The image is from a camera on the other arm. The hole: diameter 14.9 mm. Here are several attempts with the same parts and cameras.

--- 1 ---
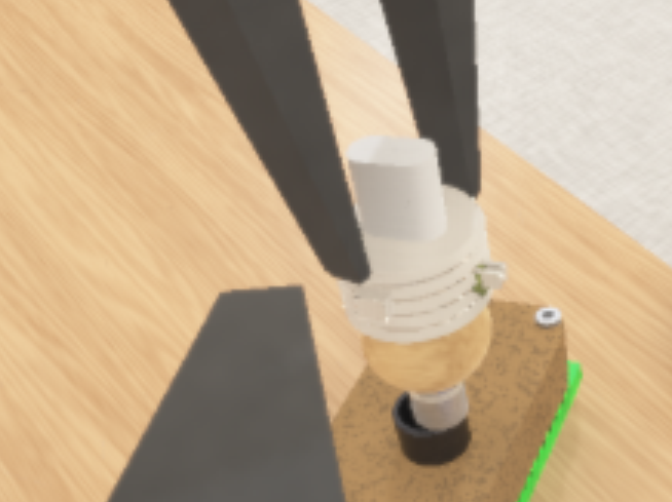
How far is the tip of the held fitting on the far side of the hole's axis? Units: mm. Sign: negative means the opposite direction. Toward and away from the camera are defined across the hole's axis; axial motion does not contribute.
-3.2
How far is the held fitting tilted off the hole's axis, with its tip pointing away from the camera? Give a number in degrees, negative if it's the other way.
-0.1
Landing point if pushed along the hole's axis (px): (441, 413)

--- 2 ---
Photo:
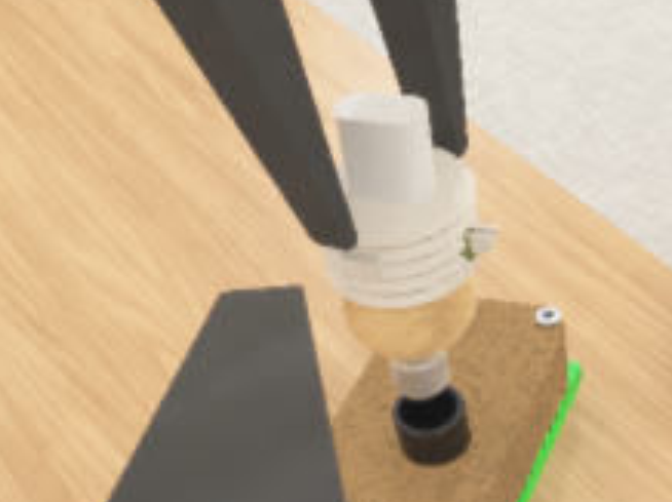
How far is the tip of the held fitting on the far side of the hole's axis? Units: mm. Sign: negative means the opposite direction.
-0.5
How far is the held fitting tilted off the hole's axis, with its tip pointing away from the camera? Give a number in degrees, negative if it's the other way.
1.9
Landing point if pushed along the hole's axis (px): (428, 408)

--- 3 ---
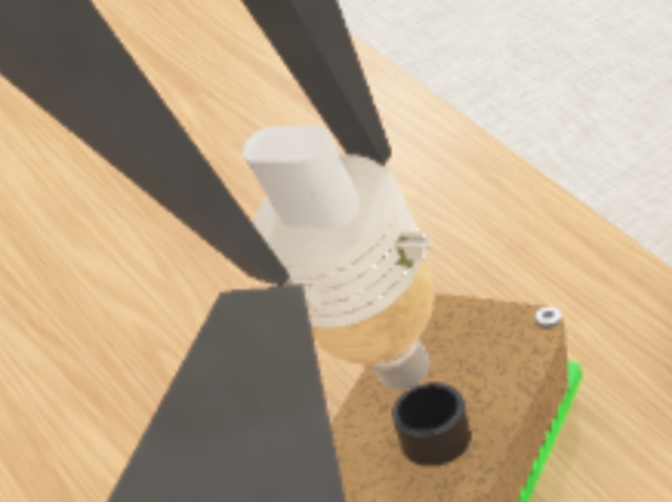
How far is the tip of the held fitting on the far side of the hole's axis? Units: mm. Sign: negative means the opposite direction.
4.2
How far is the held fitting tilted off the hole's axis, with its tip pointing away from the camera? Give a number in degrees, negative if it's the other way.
7.2
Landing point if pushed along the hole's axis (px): (411, 398)

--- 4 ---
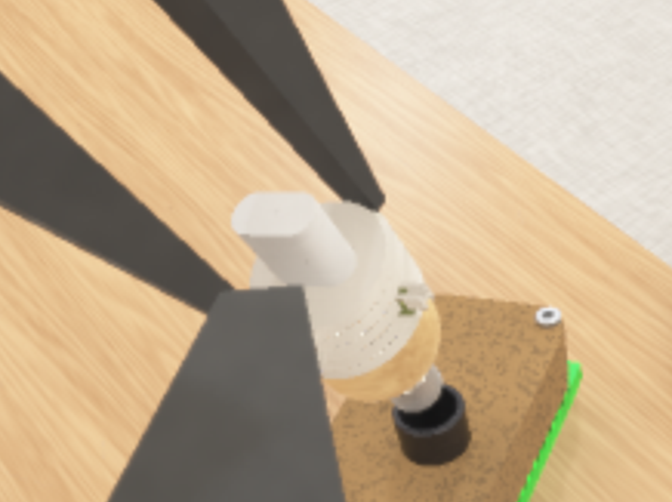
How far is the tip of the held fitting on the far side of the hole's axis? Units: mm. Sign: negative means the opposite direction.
-0.8
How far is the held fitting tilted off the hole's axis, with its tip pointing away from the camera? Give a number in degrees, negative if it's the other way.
14.3
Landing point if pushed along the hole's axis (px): (422, 411)

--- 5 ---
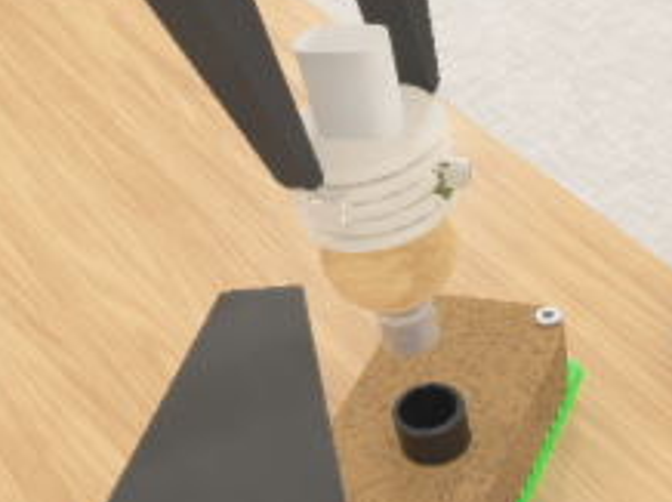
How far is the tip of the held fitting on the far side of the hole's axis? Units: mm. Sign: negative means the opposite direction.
0.0
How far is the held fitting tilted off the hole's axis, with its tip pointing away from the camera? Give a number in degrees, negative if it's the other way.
0.0
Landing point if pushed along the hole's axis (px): (427, 407)

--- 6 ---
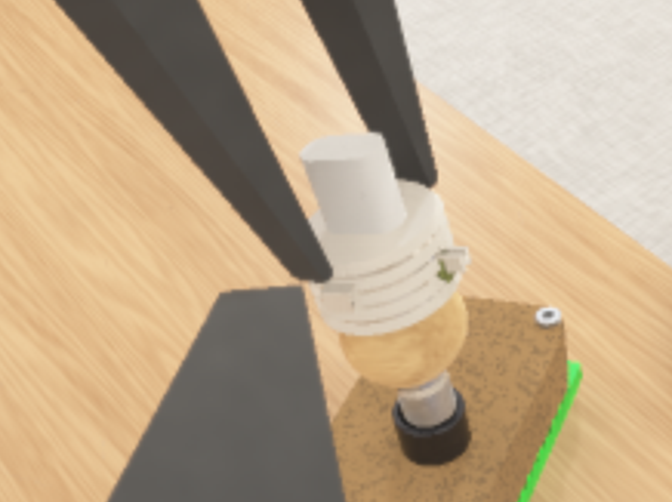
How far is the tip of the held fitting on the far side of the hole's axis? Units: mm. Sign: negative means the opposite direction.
-1.5
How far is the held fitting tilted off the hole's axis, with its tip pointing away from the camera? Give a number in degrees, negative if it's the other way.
-4.2
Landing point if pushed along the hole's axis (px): (431, 410)

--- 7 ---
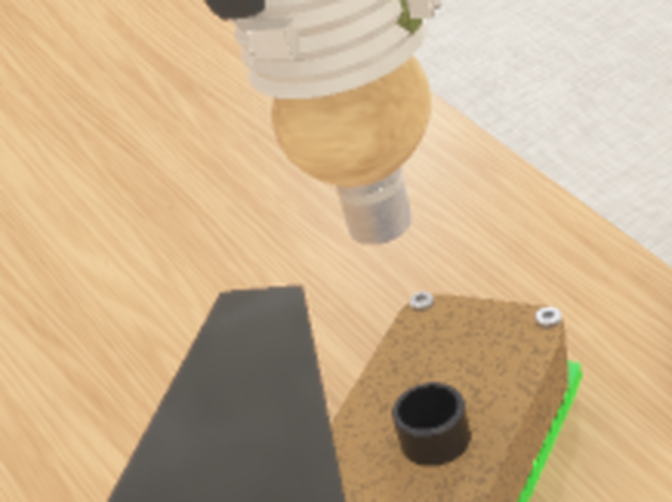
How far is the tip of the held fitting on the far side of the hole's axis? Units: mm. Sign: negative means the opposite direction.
-4.9
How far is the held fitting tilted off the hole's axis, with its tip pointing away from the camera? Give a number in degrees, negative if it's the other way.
-1.5
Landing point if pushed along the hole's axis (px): (428, 421)

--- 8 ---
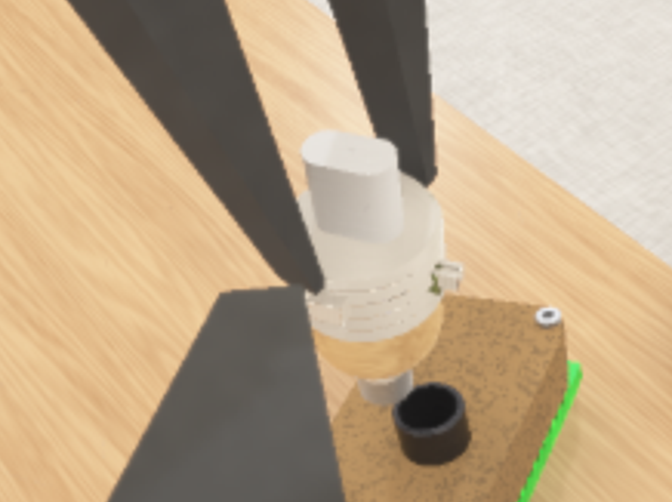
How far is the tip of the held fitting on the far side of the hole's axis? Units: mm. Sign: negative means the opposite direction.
1.5
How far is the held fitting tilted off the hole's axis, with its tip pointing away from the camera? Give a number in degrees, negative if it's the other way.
10.9
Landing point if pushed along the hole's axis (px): (393, 411)
